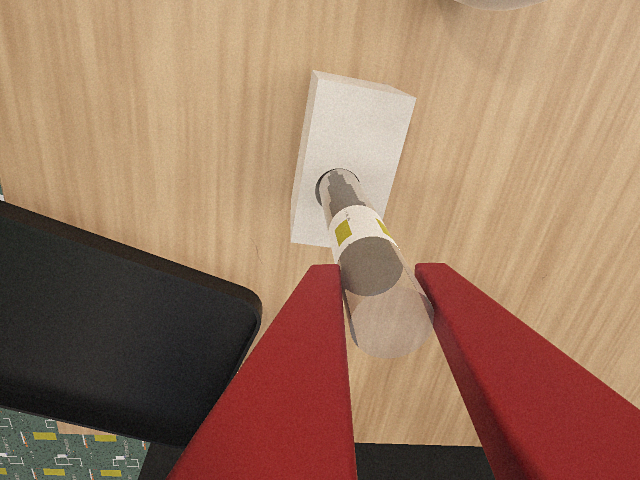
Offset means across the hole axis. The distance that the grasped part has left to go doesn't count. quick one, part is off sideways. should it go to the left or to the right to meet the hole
to the left
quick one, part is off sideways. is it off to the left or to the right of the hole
to the right
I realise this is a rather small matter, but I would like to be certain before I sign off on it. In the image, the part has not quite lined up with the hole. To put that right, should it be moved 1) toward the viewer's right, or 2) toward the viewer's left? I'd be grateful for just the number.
2
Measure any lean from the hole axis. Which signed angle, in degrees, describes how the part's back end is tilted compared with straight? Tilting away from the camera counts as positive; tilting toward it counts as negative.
-3°
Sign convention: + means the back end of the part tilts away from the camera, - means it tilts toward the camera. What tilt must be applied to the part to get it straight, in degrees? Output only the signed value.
+3
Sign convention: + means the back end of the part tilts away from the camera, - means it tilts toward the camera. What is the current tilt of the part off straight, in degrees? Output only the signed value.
-3
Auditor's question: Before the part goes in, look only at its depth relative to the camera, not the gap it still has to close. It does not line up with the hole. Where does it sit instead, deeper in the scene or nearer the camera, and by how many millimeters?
Nearer the camera, 1.6 mm
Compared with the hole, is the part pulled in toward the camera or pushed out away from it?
Pulled in
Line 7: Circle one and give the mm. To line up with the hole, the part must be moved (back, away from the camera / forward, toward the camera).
Back, away from the camera, 1.6 mm
